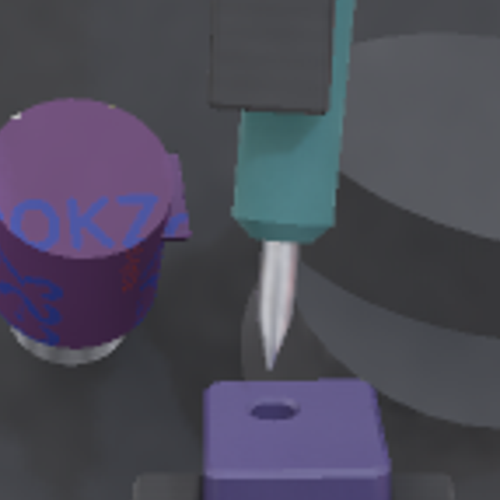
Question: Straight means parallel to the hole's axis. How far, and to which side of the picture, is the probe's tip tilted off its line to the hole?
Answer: 5° to the left
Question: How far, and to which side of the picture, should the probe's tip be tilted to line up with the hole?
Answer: 5° to the right
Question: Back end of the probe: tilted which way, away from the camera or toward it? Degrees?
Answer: Away from the camera, 16°
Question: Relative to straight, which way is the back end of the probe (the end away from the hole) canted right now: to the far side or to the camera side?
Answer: Far side
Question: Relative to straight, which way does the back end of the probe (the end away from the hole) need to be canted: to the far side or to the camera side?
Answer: Camera side
